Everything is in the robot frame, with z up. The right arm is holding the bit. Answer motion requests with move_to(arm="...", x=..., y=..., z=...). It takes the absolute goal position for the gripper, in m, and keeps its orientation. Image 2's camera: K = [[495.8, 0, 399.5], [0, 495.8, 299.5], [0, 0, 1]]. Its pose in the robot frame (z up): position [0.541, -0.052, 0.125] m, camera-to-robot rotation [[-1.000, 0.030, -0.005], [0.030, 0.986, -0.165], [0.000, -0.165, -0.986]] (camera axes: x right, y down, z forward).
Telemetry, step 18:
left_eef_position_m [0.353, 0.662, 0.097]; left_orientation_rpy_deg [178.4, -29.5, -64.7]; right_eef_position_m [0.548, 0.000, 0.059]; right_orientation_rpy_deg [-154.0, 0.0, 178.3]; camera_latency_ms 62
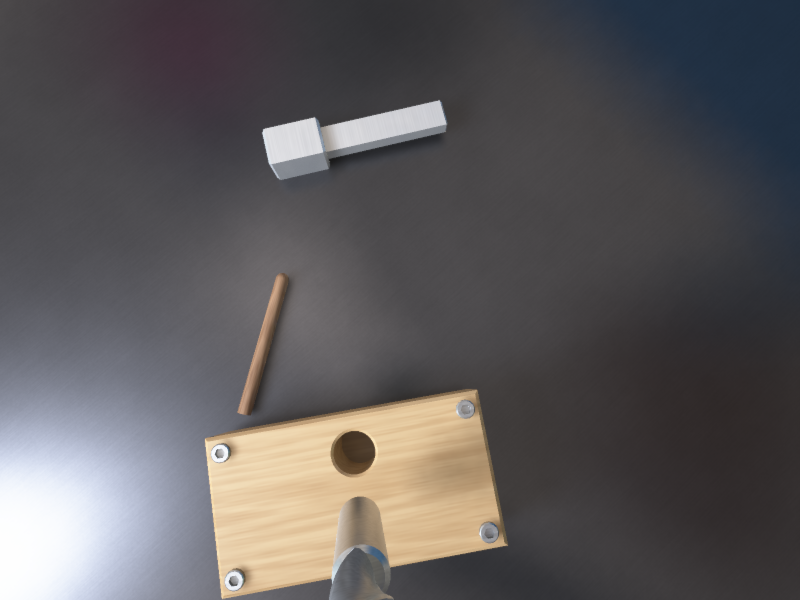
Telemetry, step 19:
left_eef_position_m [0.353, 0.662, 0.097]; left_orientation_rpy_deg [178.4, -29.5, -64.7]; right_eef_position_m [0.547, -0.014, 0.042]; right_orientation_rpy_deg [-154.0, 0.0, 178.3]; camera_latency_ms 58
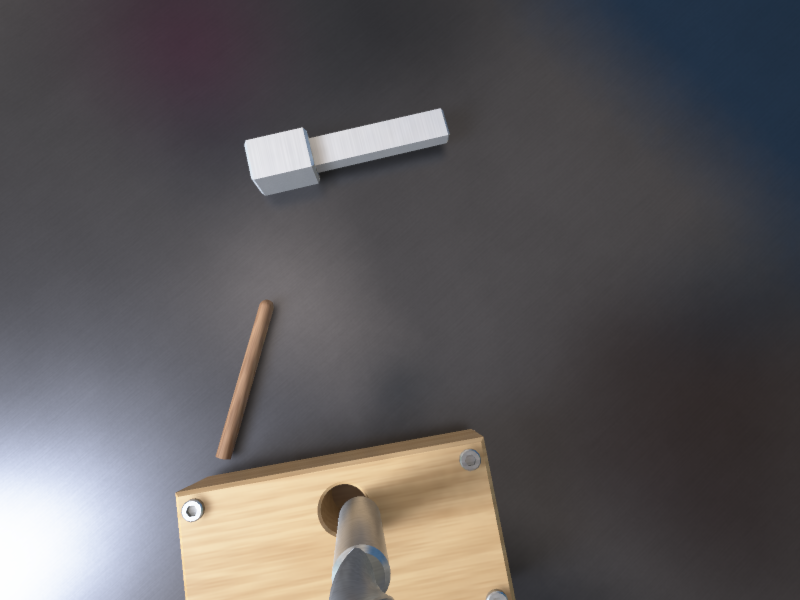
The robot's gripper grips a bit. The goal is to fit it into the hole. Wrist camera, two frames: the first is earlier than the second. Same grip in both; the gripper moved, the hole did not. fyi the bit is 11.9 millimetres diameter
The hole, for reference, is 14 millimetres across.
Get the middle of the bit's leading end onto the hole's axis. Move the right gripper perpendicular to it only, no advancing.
move_to(arm="right", x=0.552, y=-0.016, z=0.042)
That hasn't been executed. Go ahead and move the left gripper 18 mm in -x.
move_to(arm="left", x=0.335, y=0.662, z=0.097)
